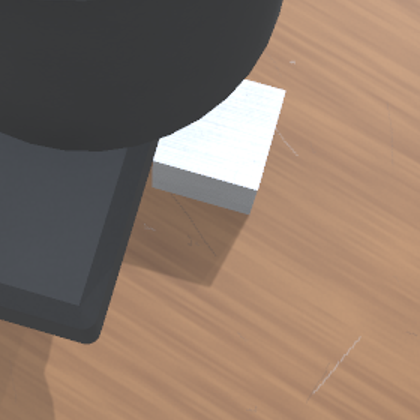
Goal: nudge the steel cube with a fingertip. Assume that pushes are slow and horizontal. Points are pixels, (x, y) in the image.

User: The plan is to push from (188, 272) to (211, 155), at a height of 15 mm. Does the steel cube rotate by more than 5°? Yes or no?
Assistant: No
